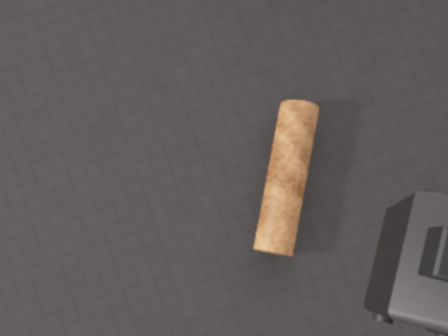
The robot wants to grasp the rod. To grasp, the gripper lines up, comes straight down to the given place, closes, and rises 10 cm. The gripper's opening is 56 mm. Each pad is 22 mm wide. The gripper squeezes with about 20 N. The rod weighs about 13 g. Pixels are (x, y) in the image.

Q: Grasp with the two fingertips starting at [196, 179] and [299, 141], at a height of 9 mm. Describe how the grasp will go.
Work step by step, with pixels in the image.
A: Way in: a finger hits the rod at [302, 114].
Answer: A finger hits the rod on the way in.
